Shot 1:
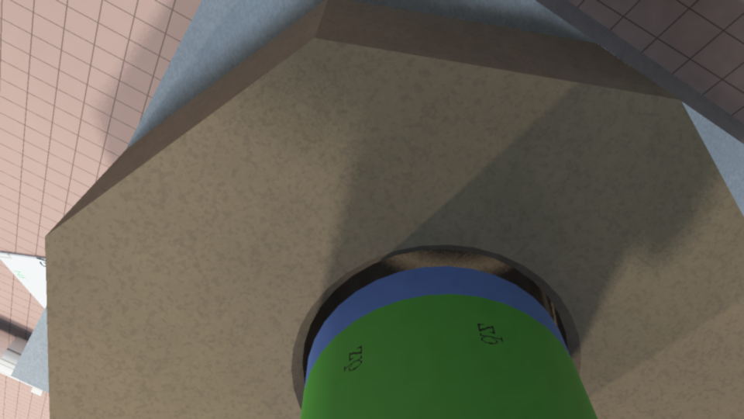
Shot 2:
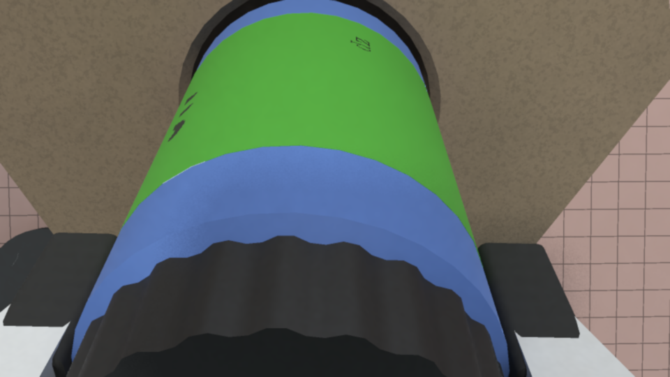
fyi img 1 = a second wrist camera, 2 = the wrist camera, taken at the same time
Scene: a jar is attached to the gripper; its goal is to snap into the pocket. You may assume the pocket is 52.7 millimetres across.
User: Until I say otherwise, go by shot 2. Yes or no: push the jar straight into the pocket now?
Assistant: Yes. It's lined up and straight, so guide it straight in.
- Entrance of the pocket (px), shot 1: (435, 372)
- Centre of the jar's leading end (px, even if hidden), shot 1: (435, 373)
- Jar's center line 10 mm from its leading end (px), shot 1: (440, 408)
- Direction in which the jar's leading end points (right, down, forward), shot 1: [0.00, -0.42, 0.91]
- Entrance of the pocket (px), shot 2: (309, 111)
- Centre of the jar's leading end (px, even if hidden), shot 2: (309, 112)
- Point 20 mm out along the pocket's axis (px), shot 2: (306, 157)
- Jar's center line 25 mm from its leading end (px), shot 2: (306, 171)
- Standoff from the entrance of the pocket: 0.2 mm
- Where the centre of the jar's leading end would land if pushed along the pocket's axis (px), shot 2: (309, 111)
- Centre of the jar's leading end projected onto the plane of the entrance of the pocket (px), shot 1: (435, 372)
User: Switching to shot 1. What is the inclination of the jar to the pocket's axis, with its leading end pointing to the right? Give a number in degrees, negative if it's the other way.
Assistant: 0
